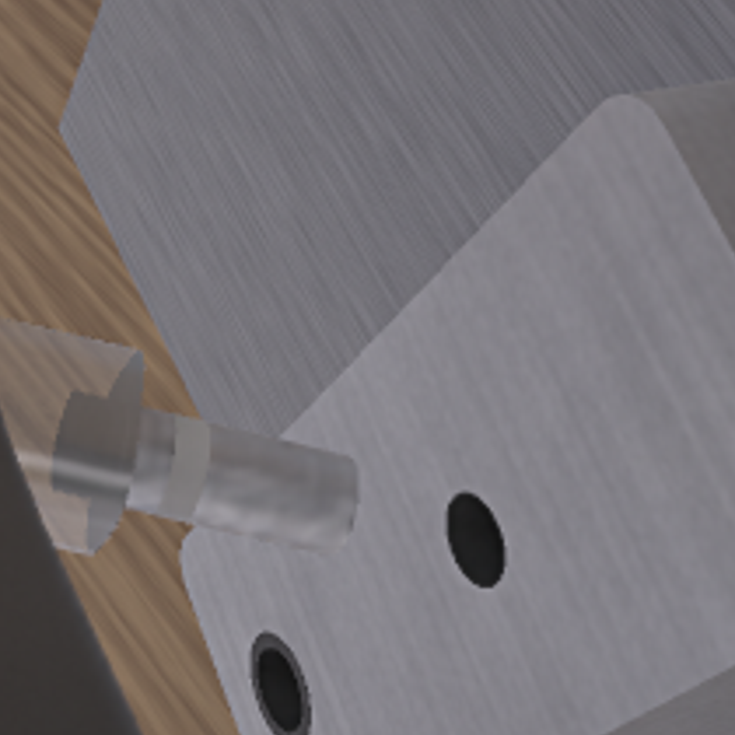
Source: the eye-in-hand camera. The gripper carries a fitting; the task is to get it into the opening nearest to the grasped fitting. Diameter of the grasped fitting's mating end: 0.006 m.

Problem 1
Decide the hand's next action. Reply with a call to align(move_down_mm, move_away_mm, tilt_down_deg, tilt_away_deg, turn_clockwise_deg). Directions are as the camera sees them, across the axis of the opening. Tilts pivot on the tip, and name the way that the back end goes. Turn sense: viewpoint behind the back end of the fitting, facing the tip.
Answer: align(3.5, 10.3, 24, -9, 0)
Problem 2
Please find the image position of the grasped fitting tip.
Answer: (341, 506)
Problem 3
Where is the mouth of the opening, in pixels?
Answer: (474, 539)
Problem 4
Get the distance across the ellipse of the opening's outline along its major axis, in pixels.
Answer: 100
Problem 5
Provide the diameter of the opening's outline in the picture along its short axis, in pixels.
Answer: 54
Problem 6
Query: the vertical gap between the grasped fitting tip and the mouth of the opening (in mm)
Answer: 14.5
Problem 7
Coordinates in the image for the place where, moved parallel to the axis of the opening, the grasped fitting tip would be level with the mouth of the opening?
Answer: (553, 464)
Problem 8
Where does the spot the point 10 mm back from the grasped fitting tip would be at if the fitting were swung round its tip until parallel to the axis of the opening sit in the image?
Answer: (186, 536)
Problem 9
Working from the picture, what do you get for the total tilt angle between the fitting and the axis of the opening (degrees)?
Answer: 26
